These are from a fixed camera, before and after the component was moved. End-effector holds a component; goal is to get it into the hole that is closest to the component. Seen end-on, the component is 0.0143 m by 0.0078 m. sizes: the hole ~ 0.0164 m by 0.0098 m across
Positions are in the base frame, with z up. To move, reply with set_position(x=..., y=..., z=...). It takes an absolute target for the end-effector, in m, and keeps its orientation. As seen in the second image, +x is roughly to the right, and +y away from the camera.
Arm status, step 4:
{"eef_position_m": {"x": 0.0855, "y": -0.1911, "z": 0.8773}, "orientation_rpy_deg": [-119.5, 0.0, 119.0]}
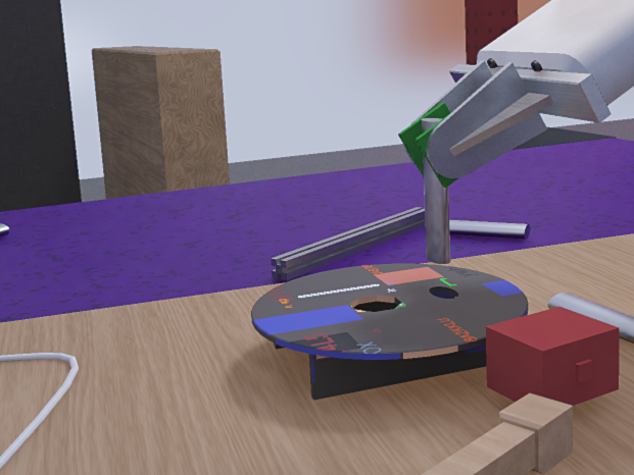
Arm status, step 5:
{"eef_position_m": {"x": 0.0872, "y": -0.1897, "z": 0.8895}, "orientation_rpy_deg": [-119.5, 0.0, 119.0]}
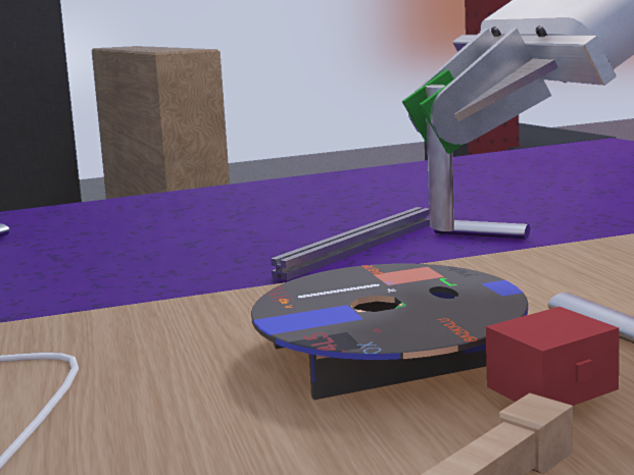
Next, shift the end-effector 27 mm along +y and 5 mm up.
set_position(x=0.0872, y=-0.1627, z=0.8945)
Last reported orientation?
[-119.5, 0.0, 119.0]
